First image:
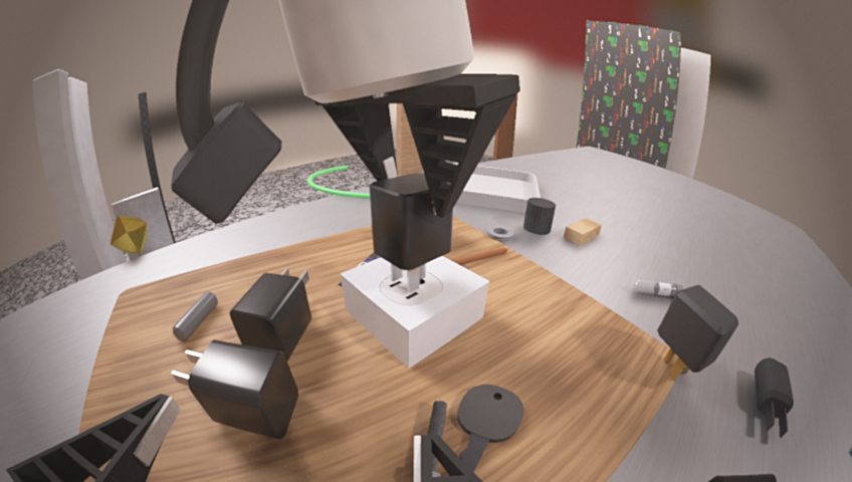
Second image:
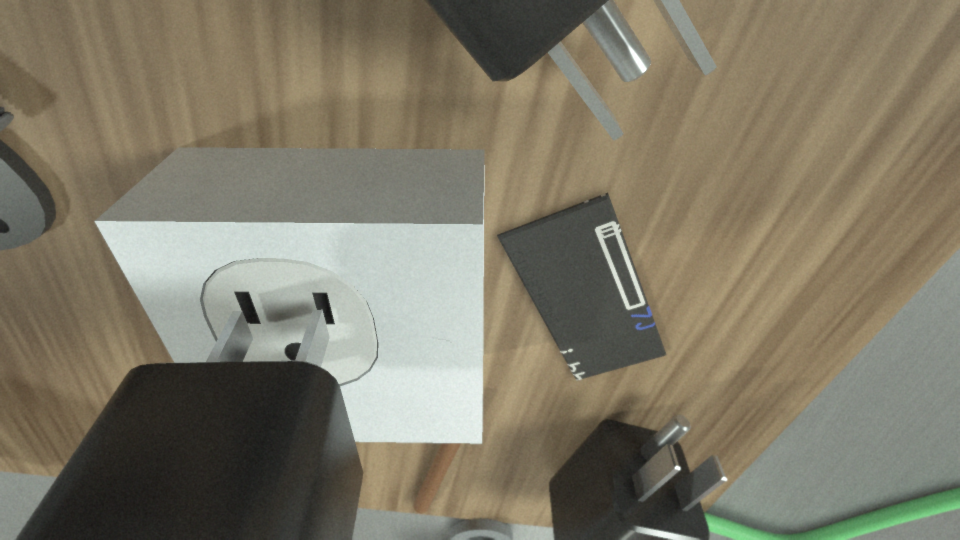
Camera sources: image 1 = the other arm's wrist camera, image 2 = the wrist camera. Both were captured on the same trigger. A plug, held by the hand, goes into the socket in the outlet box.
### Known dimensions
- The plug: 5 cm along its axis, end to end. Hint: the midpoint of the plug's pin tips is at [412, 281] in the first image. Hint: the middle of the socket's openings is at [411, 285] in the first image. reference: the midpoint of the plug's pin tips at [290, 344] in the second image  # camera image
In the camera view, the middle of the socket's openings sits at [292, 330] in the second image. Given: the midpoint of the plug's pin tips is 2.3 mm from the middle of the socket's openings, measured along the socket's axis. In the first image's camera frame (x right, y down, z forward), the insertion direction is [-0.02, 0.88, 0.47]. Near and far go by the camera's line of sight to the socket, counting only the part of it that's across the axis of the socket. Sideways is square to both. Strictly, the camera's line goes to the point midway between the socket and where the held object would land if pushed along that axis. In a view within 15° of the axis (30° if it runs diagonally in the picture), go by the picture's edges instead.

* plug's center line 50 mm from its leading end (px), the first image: [411, 183]
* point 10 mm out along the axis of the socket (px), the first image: [411, 269]
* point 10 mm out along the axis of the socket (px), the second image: [273, 375]
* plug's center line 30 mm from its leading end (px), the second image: [223, 524]
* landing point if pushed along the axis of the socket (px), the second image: [294, 334]
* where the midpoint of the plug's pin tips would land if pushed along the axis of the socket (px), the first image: [412, 285]
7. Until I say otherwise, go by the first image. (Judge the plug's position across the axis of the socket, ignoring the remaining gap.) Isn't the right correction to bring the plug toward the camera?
Yes
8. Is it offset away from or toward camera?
Away
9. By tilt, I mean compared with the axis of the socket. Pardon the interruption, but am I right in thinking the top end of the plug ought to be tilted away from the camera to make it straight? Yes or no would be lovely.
No
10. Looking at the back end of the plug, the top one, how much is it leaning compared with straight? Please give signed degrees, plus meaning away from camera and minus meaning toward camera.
+1.7°
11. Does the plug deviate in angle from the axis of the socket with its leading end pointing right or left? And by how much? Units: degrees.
right, 1.3°
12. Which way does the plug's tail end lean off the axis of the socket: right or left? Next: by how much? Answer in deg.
left, 1.3°
